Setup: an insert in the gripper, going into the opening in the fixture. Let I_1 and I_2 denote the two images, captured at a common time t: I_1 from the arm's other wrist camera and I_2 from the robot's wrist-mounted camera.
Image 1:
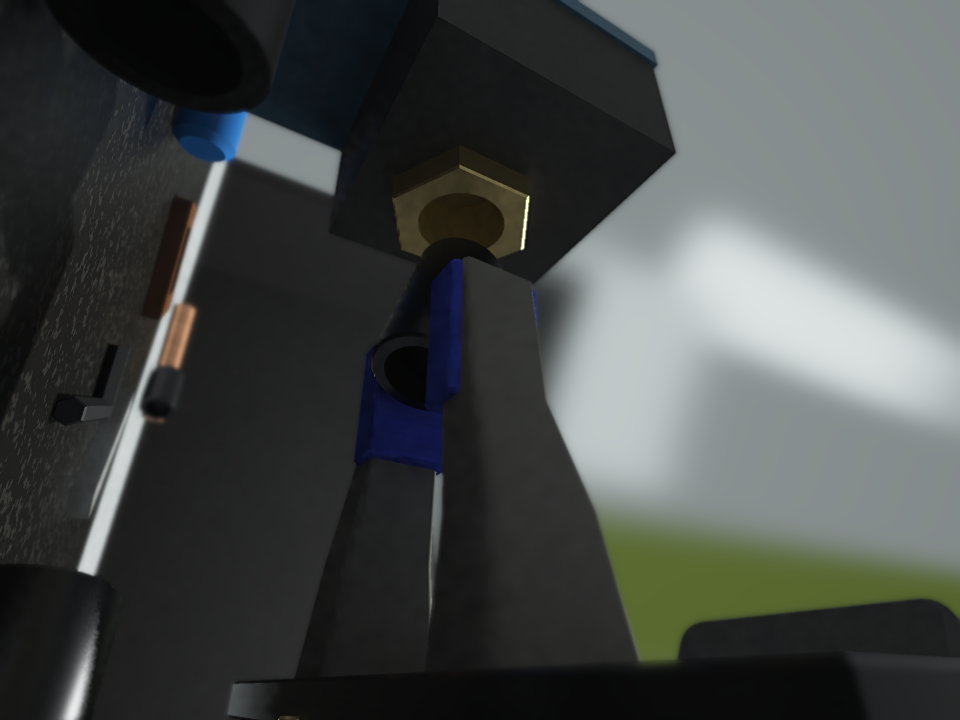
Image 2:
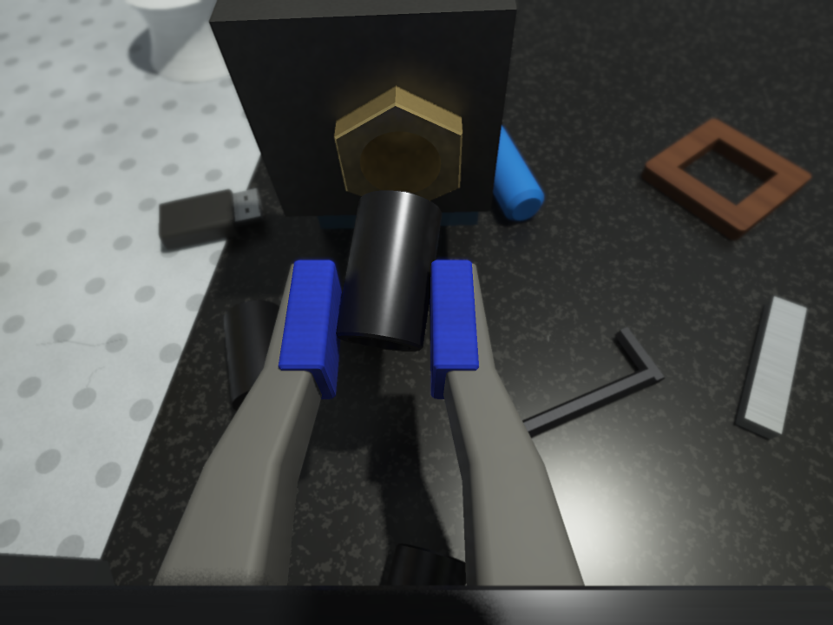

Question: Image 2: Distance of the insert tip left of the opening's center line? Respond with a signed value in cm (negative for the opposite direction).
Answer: 0.0
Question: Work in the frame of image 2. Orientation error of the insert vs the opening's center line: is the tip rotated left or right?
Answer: Right
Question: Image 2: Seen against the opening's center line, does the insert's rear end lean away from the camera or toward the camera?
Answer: Away
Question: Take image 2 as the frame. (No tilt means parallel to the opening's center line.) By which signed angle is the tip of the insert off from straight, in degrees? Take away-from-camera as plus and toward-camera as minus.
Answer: -20°
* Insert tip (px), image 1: (460, 276)
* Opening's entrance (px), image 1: (461, 225)
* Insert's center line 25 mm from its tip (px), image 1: (427, 362)
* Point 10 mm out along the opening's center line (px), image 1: (461, 263)
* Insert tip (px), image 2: (400, 209)
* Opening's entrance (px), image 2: (400, 165)
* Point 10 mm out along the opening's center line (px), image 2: (399, 198)
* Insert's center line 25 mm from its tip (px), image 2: (381, 327)
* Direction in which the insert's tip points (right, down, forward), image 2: [0.14, -0.97, 0.20]
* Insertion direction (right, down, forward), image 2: [0.00, -0.86, 0.51]
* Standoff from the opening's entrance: 1.3 cm
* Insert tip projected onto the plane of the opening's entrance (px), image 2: (401, 164)
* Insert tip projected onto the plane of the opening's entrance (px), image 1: (461, 226)
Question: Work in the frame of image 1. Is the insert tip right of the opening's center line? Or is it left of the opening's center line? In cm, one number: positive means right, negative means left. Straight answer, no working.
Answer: 0.0
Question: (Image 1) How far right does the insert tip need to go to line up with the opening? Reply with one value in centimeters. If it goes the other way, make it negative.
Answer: 0.0
